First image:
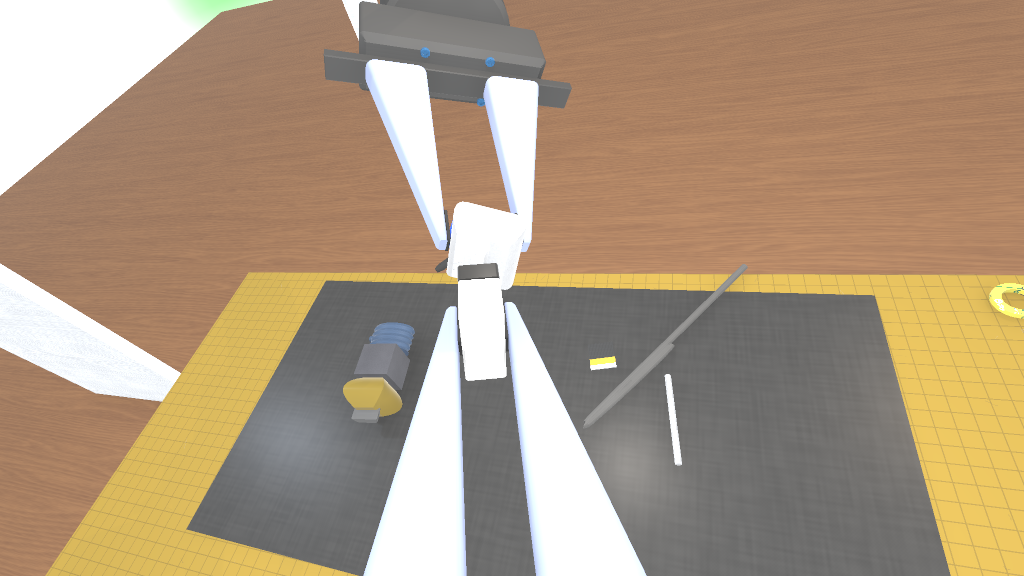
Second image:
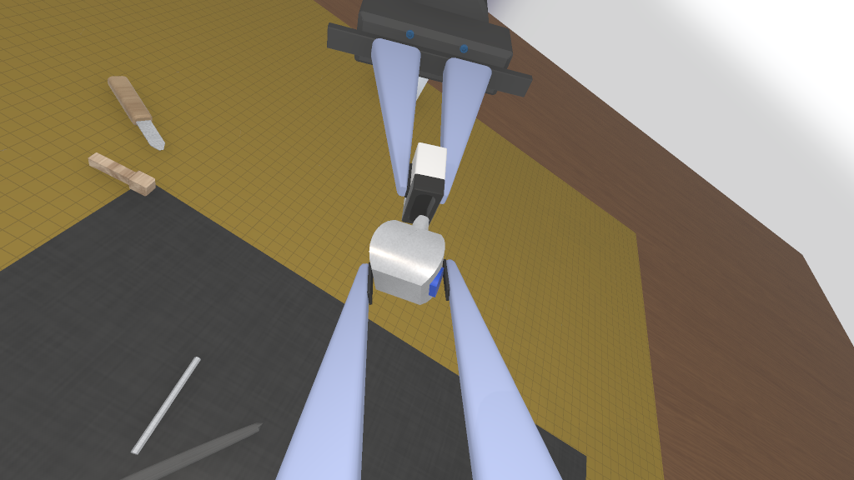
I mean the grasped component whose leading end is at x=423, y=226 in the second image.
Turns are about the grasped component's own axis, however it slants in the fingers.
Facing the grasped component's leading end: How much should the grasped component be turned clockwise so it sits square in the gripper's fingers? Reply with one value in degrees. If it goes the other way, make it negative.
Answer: 1

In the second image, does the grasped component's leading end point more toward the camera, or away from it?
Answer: Away
